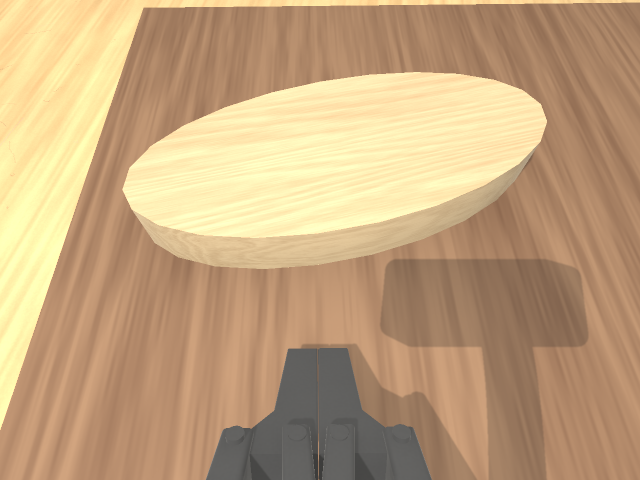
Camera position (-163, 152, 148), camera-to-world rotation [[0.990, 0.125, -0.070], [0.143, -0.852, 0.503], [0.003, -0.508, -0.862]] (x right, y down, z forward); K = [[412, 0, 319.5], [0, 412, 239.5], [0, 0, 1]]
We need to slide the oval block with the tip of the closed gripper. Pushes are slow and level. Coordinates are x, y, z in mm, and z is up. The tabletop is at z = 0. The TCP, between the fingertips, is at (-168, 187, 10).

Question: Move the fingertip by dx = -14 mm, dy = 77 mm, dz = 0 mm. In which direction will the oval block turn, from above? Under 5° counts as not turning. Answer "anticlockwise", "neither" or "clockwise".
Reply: clockwise

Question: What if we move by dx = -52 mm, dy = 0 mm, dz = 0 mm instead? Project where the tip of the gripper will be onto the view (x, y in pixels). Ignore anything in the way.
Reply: (168, 337)

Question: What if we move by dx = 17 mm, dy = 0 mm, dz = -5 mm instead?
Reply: (367, 370)
